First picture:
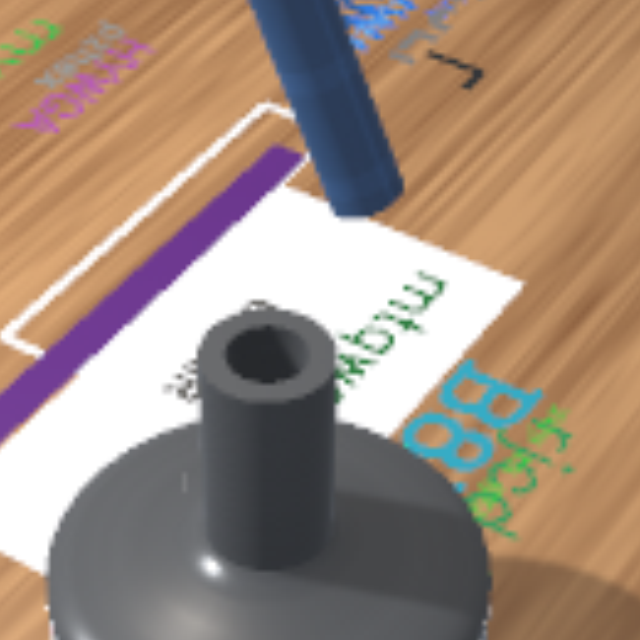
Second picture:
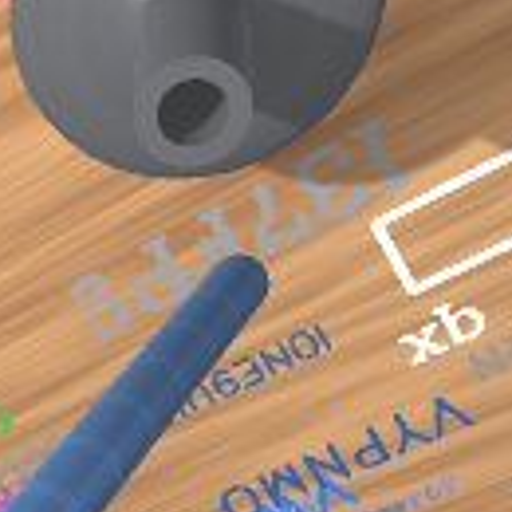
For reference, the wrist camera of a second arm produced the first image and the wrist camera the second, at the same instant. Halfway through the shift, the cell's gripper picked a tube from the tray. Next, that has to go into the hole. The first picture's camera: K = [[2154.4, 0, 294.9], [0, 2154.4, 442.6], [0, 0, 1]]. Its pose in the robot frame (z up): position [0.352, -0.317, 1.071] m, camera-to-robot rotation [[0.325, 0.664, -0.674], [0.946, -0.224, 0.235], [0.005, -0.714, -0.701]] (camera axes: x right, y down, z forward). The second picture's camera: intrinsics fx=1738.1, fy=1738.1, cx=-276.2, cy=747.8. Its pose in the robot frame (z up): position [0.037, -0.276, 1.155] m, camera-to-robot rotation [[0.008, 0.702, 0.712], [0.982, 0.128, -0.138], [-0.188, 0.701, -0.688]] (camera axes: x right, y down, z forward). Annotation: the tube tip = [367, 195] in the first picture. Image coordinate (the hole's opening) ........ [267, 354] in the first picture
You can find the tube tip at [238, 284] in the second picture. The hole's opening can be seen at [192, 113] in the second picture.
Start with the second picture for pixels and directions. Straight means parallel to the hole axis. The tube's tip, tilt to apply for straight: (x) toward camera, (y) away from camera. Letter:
x
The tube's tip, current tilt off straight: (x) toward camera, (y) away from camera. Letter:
y
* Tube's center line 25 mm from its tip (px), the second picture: [194, 338]
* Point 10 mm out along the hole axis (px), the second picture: [192, 142]
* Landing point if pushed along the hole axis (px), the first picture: [360, 394]
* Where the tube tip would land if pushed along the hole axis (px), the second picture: [235, 183]
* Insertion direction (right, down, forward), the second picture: [0.19, -0.70, 0.69]
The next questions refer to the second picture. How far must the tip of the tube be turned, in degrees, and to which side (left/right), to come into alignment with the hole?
14.0 degrees, left
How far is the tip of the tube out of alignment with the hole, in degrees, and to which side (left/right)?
14.0 degrees, right
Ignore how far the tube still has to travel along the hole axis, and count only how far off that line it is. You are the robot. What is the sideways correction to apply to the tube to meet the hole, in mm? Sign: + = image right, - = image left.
-6.2 mm
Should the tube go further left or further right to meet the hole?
left
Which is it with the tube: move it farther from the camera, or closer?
Move it closer to the camera, 12.3 mm.
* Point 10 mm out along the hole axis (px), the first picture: [267, 293]
